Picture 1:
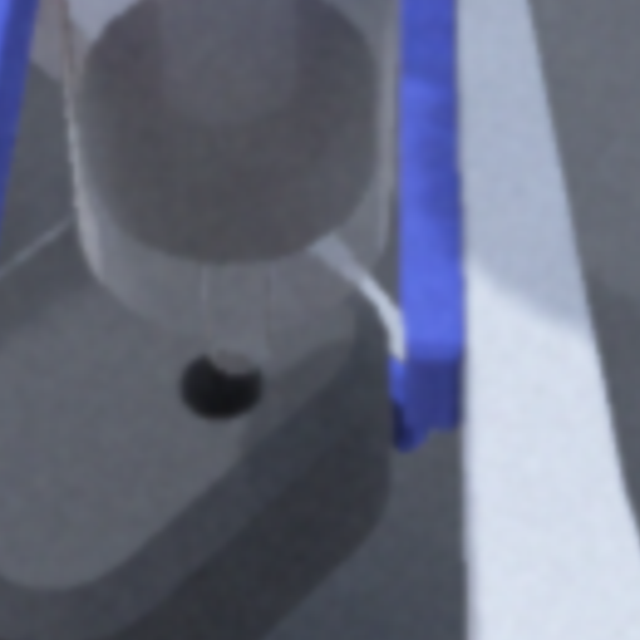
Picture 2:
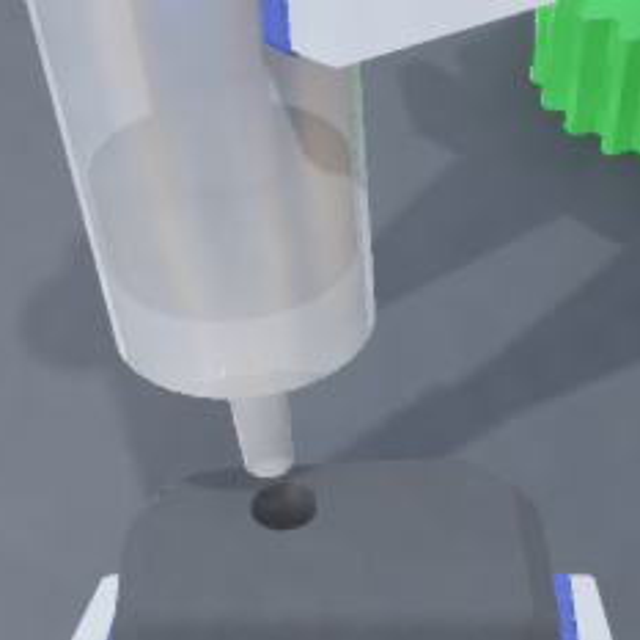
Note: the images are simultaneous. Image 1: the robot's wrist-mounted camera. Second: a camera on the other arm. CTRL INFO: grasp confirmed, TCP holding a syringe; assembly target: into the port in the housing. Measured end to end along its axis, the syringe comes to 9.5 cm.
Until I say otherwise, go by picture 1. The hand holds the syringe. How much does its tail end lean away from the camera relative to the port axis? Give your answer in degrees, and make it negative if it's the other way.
0
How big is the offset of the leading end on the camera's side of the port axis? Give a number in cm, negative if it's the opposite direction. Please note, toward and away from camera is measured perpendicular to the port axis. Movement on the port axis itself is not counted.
0.03
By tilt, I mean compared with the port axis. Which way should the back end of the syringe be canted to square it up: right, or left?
It should be canted left.
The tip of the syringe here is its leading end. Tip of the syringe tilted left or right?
Left
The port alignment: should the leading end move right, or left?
Left
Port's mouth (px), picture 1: [221, 385]
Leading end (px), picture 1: [239, 349]
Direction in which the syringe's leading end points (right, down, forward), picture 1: [0.00, 0.74, 0.67]
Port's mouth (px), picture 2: [284, 506]
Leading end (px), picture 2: [269, 461]
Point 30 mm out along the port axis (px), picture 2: [234, 123]
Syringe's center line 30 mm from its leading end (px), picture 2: [201, 44]
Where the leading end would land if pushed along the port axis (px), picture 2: [274, 497]
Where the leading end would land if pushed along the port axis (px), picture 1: [242, 386]
